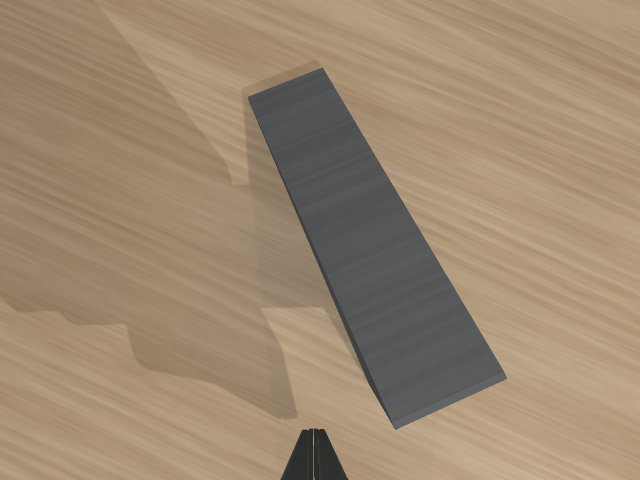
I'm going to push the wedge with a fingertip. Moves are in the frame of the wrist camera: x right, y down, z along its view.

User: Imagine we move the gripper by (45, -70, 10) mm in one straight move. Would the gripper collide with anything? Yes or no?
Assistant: Yes
